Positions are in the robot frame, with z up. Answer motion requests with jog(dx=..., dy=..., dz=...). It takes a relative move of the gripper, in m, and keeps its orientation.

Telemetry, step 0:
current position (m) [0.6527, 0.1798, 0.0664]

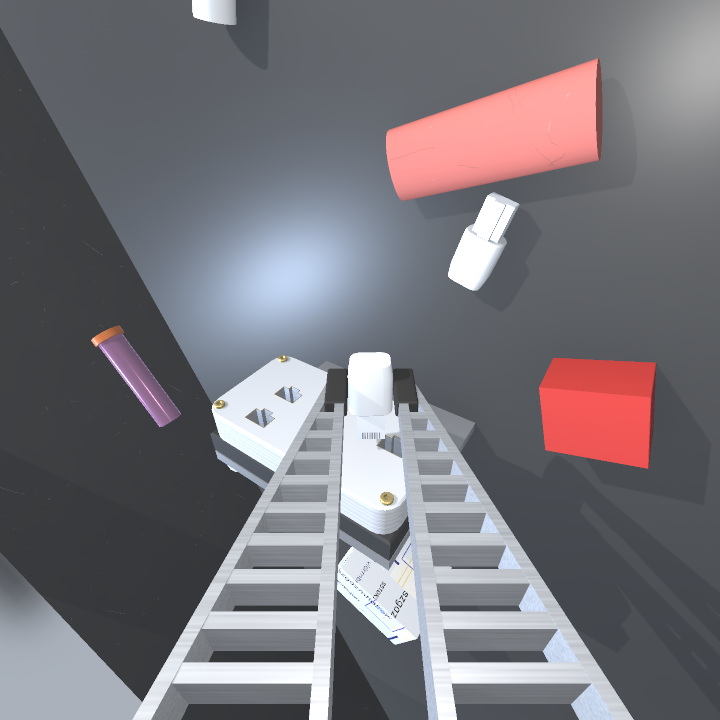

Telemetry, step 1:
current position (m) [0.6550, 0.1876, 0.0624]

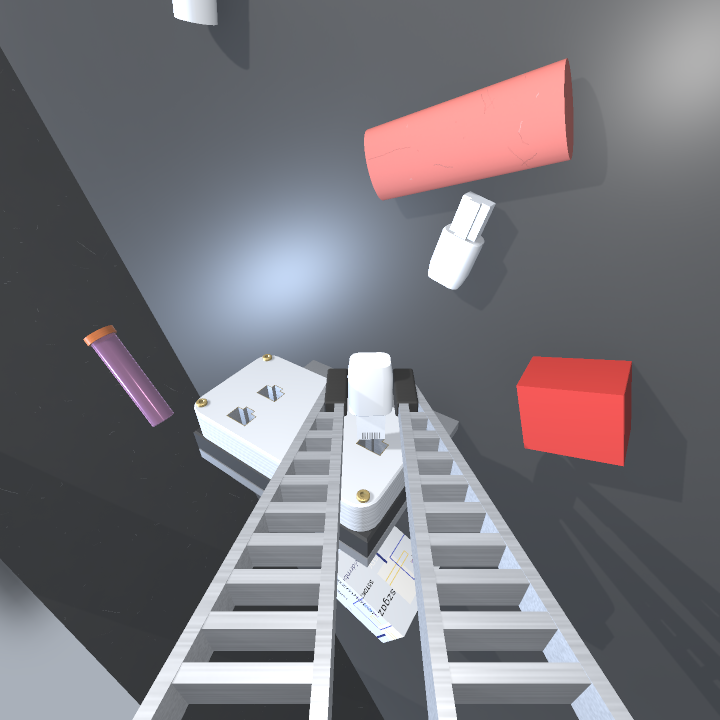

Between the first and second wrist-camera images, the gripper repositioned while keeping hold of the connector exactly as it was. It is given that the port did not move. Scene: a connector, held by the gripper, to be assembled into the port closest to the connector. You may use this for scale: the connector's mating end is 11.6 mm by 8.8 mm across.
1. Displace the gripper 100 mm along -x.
jog(dx=-0.1000, dy=0.0000, dz=0.0000)
